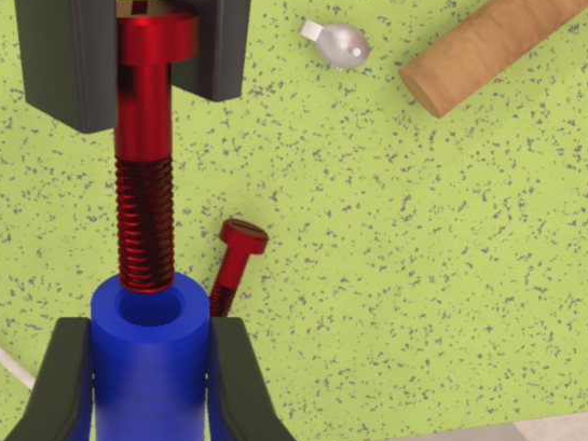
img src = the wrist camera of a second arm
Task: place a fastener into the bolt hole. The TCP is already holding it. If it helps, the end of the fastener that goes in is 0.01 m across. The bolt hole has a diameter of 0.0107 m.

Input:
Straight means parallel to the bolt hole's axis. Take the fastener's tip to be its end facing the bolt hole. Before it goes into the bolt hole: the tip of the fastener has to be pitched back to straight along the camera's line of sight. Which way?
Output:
Away from the lens

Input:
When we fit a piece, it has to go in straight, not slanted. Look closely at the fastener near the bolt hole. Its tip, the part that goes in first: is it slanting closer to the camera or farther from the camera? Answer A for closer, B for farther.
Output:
A

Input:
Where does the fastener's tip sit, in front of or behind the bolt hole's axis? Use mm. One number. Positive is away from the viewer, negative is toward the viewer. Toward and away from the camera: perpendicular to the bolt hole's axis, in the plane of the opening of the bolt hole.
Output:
4

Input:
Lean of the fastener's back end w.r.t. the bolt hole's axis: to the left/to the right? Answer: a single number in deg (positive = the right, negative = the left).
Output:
-1

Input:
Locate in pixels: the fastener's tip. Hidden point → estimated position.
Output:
[146, 280]

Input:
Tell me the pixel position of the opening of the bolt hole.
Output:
[149, 302]

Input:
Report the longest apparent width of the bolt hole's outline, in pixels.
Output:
62 px

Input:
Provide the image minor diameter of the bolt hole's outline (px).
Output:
40 px

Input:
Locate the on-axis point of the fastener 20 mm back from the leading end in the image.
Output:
[144, 174]

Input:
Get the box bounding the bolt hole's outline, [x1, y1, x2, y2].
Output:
[118, 283, 181, 323]

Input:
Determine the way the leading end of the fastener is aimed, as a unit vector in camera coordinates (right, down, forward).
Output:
[0.02, 0.95, 0.31]

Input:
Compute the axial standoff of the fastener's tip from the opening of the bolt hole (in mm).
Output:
2 mm

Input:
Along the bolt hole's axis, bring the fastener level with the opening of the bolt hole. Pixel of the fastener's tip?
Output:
[146, 288]

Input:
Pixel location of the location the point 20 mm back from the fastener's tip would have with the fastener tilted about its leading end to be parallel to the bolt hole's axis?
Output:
[146, 181]

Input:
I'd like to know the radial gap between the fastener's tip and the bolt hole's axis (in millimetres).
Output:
4 mm
